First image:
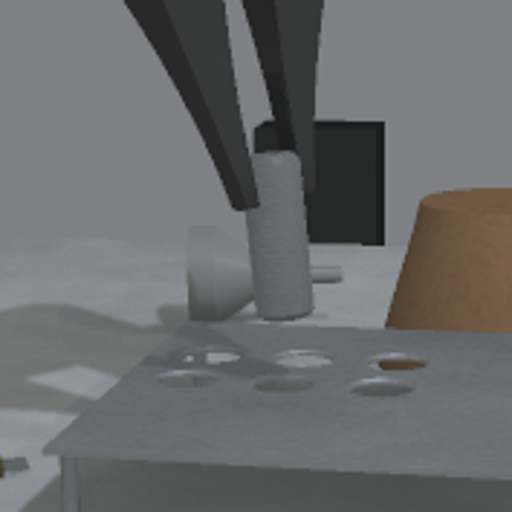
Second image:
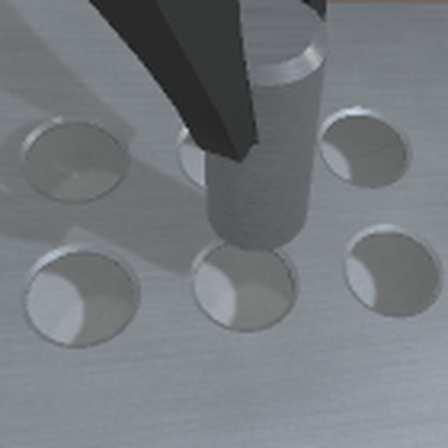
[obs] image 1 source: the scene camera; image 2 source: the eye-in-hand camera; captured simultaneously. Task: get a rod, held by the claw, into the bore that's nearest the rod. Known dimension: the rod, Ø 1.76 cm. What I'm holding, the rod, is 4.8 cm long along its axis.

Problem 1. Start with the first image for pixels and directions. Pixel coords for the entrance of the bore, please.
(283, 383)
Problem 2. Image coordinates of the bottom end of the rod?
(286, 317)
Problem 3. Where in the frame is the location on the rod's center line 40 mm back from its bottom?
(271, 182)
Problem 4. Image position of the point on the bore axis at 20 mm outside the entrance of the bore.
(281, 317)
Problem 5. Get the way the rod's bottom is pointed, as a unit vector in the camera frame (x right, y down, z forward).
[0.10, 0.95, 0.29]
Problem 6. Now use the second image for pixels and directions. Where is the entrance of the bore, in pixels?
(244, 281)
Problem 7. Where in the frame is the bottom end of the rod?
(257, 213)
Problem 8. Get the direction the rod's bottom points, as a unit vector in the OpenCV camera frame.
[-0.13, 0.57, 0.81]
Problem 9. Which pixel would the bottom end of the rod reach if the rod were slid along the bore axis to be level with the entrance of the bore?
(244, 265)
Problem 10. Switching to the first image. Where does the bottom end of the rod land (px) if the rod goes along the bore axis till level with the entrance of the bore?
(287, 380)
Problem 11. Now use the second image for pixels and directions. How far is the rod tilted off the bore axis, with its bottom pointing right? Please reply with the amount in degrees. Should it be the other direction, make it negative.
+6
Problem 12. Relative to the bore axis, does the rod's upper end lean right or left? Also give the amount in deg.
left, 6°
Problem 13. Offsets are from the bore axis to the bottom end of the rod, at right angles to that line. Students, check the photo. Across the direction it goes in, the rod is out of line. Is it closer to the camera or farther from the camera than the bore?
Farther
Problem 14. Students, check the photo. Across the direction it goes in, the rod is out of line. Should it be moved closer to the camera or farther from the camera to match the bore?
Closer
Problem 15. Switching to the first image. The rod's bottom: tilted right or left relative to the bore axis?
right
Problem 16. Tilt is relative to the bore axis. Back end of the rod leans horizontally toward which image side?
Left
